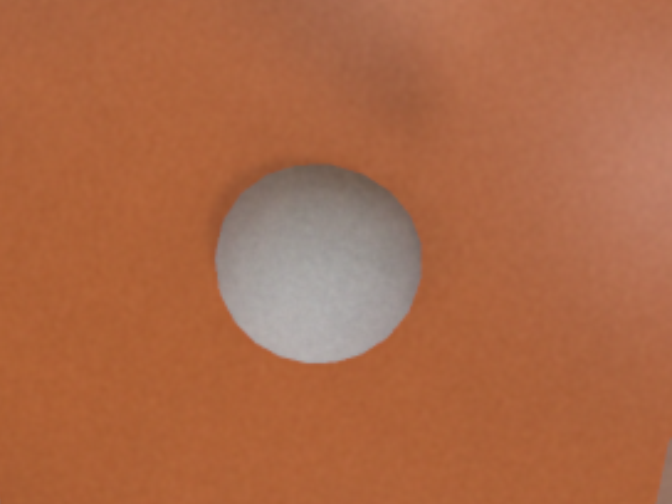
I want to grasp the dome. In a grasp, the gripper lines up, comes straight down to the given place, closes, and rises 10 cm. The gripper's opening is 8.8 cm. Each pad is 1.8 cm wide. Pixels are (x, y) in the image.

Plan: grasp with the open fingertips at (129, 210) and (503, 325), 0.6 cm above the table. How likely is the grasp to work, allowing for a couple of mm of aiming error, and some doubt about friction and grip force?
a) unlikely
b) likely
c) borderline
b
